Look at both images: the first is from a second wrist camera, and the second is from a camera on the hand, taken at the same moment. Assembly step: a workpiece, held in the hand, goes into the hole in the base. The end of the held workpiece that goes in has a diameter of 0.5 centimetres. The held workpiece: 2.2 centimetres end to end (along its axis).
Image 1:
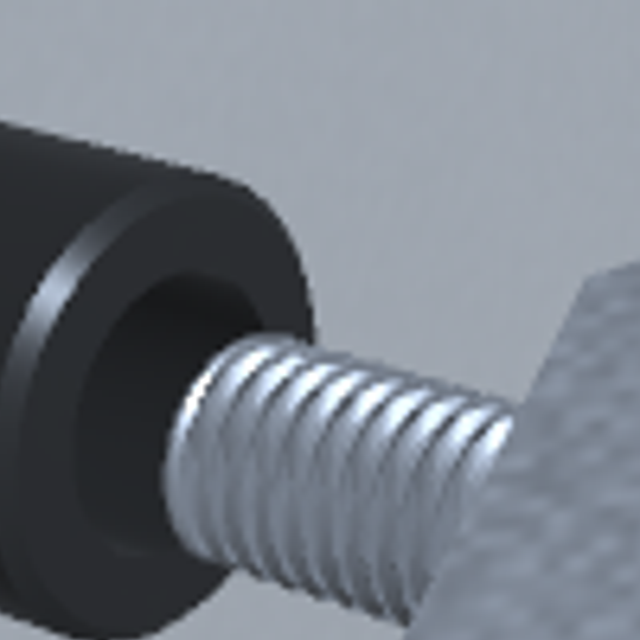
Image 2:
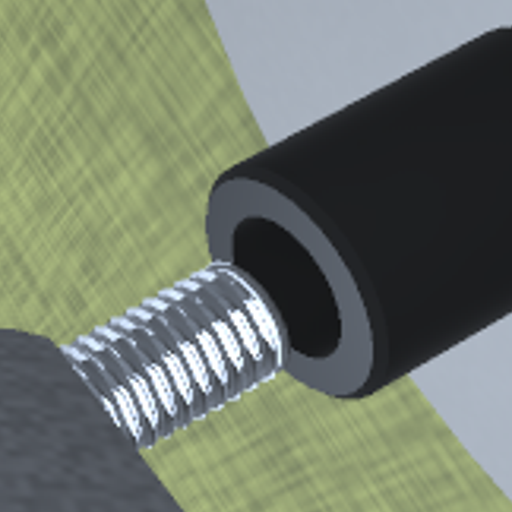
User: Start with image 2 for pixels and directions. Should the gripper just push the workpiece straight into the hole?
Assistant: Yes. It's lined up and straight, so slide it straight in.
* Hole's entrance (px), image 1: (174, 413)
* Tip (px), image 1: (237, 446)
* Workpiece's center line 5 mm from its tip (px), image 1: (426, 504)
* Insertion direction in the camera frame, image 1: [-0.82, -0.15, 0.55]
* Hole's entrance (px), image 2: (284, 287)
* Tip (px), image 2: (249, 315)
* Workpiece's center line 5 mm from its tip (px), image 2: (144, 374)
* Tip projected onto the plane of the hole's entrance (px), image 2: (290, 293)
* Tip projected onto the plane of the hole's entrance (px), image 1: (165, 424)
